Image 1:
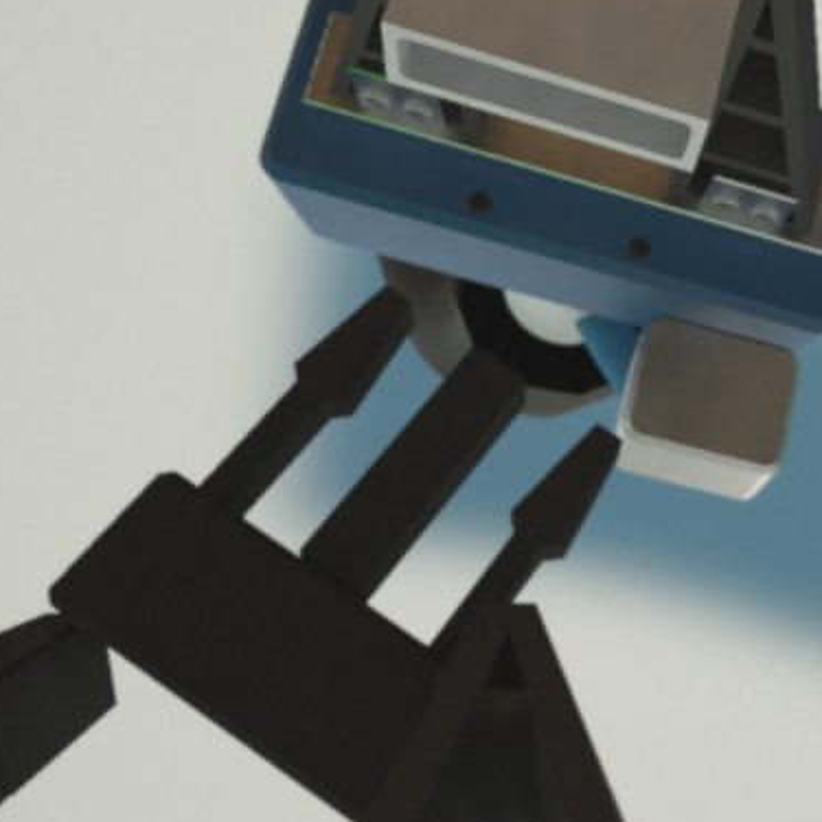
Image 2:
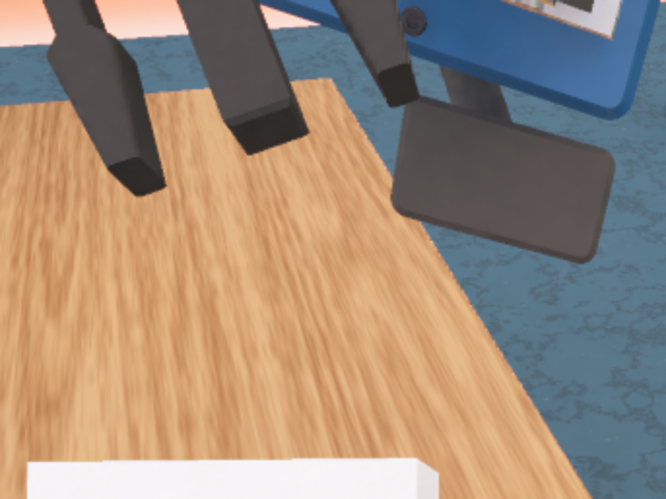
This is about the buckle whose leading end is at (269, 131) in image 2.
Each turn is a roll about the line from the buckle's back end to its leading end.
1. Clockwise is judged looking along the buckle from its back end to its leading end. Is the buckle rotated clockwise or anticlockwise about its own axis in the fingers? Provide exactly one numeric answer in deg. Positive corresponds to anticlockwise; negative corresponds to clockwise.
-12
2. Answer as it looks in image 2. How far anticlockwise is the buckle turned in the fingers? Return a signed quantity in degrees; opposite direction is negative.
12
